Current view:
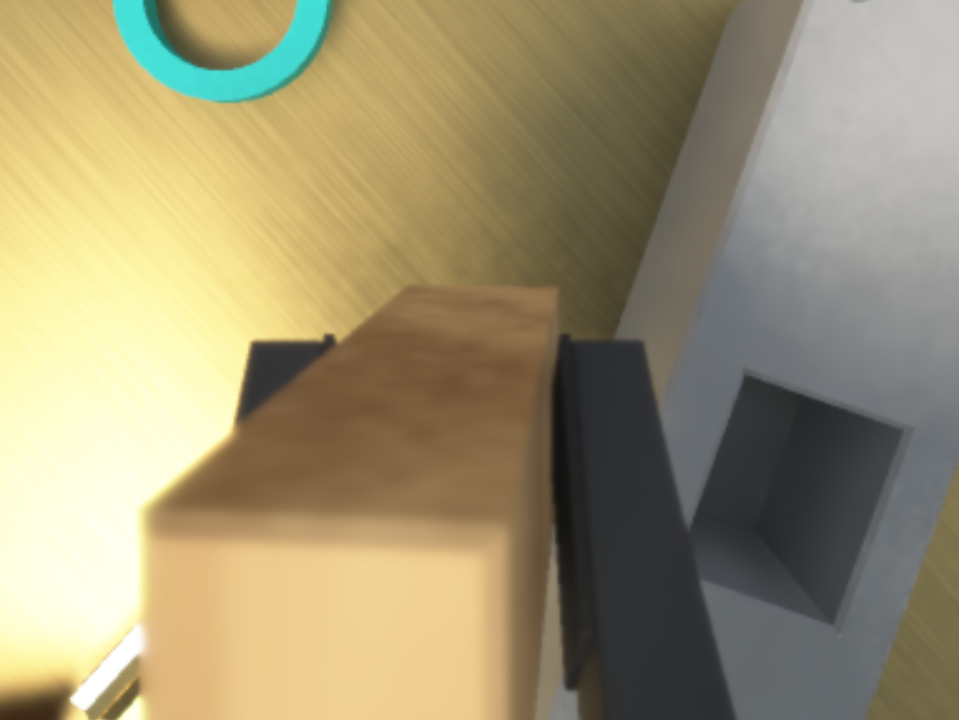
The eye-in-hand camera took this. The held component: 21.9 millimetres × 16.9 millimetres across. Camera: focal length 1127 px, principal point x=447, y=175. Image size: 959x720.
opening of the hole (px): x=791, y=502
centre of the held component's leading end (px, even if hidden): x=483, y=380
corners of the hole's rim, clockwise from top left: x=746, y=375, x=906, y=431, x=835, y=628, x=675, y=572
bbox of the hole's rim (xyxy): [675, 375, 906, 628]
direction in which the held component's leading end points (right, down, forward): [0.13, -0.04, 0.99]
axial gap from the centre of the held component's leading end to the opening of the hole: 11 mm
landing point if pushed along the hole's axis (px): x=480, y=362
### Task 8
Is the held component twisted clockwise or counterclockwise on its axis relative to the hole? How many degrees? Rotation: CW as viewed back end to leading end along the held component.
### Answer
counterclockwise, 19°
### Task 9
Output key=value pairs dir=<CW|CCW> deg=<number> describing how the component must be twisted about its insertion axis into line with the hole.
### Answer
dir=CW deg=19
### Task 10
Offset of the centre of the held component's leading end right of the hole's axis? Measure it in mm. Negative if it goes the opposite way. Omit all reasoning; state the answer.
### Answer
-38
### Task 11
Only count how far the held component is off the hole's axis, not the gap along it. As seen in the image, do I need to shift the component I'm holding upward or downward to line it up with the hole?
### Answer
downward
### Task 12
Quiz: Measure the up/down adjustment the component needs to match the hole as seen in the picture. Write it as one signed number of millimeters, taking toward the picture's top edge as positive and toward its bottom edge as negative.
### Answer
-17 mm
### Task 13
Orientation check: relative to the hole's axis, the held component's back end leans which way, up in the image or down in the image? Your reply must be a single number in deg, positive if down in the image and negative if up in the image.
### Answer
1
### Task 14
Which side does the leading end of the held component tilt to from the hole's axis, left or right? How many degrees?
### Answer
right, 7°
